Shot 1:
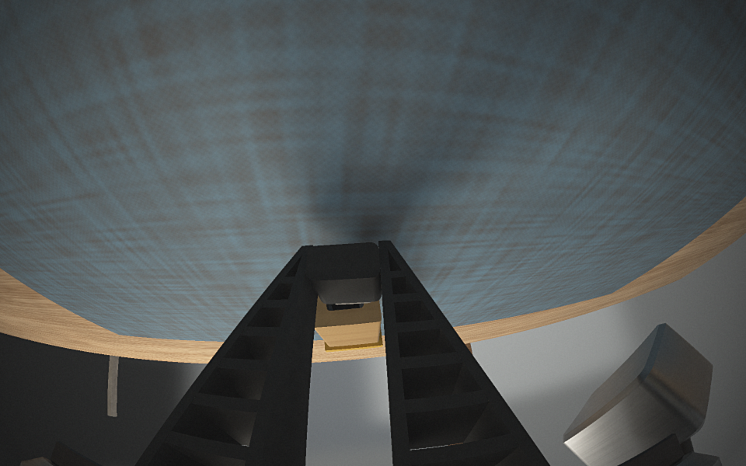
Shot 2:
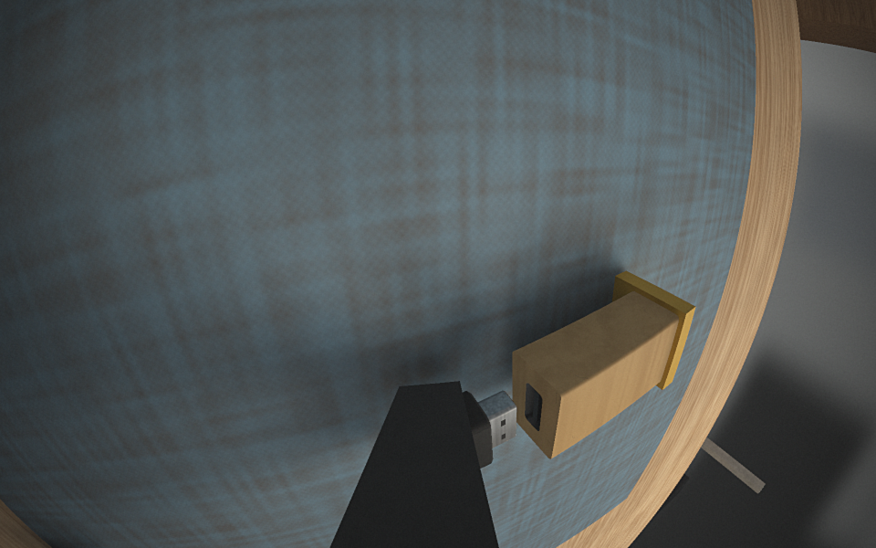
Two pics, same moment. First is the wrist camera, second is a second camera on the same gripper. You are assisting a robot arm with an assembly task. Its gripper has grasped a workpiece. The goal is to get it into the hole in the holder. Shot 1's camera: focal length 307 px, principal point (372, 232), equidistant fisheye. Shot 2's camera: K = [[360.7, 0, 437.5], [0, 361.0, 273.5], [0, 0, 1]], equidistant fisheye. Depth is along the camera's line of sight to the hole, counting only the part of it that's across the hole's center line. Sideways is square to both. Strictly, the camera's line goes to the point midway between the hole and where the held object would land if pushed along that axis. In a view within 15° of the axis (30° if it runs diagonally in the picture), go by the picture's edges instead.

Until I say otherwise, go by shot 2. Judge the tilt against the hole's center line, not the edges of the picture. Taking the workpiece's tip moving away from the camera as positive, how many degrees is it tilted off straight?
-3°

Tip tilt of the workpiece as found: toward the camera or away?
As found, the tip is tilted 3° toward the camera.

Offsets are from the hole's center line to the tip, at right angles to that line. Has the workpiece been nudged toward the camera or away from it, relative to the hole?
Toward it

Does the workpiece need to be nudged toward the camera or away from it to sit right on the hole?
Away from it

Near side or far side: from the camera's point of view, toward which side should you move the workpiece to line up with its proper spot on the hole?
Far side

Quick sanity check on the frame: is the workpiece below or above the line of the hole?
Above

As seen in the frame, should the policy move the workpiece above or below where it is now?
Below
